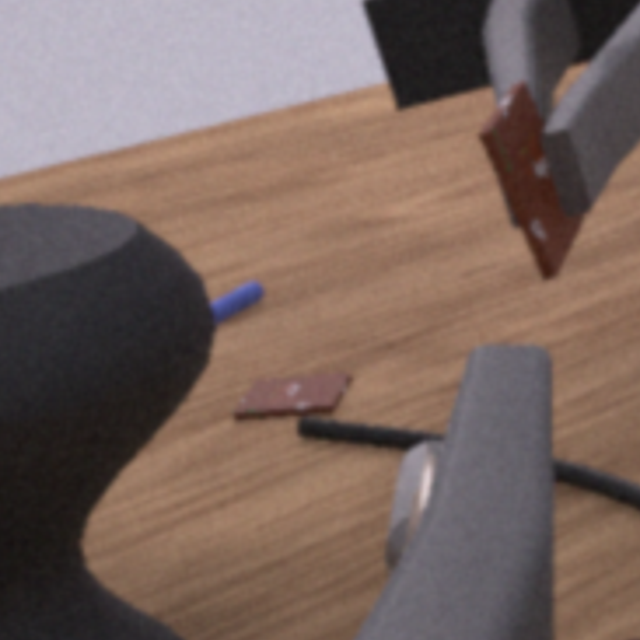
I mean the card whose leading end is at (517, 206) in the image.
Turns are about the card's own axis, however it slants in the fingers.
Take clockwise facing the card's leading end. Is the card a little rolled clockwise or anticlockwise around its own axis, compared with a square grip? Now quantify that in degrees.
anticlockwise, 7 degrees

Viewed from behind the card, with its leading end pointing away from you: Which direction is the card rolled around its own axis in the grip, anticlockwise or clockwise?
clockwise
